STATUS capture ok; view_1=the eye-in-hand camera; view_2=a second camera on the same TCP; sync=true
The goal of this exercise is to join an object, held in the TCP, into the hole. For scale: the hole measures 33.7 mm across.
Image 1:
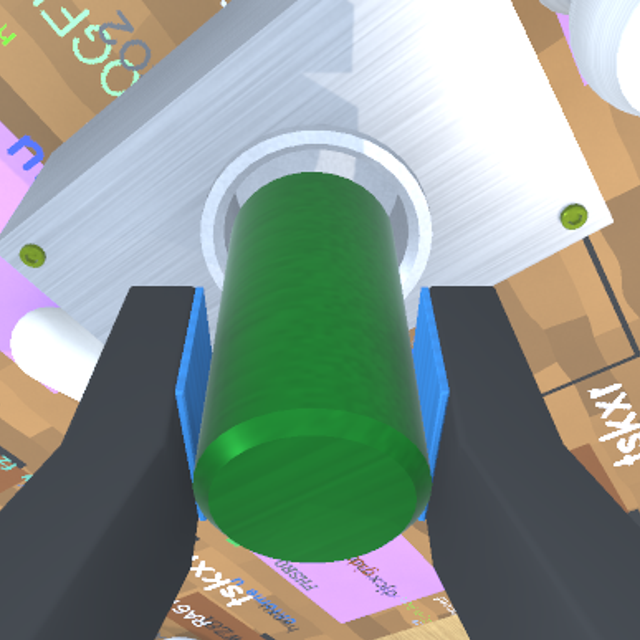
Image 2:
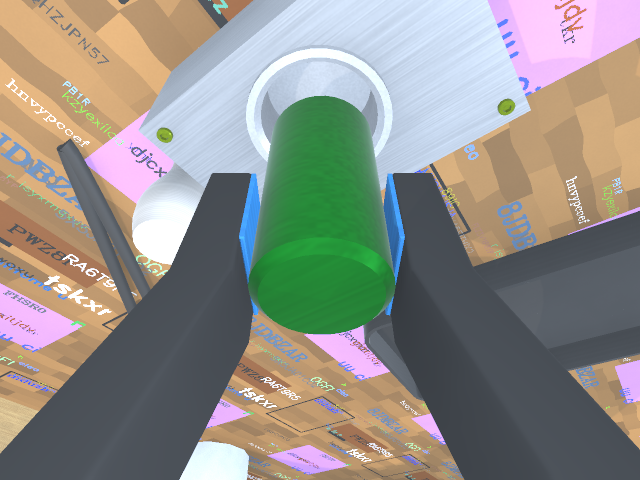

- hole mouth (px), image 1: [316, 244]
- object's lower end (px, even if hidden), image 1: [312, 242]
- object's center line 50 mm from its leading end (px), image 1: [312, 460]
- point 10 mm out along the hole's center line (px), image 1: [315, 274]
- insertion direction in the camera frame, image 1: [0.01, -0.69, 0.73]
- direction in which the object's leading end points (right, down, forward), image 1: [0.00, -0.70, 0.72]
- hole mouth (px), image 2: [319, 123]
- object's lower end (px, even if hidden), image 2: [321, 139]
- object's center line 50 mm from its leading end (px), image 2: [321, 271]
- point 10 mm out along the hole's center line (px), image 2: [319, 142]
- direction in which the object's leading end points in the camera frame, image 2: [0.00, -0.70, 0.72]
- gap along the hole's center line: 4.2 mm
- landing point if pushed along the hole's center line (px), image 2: [321, 131]
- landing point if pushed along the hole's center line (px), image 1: [312, 230]
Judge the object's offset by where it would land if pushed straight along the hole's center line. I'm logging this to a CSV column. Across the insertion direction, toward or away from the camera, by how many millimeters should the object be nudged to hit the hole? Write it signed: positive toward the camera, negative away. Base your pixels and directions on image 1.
-2.8
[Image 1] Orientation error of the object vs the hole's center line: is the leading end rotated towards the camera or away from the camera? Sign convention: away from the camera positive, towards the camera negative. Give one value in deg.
-1
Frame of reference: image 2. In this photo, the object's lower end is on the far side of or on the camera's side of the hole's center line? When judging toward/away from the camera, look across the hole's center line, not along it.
far side
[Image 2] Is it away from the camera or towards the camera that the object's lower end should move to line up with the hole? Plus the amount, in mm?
towards, 2.8 mm
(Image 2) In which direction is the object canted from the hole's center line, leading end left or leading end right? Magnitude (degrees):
0 deg
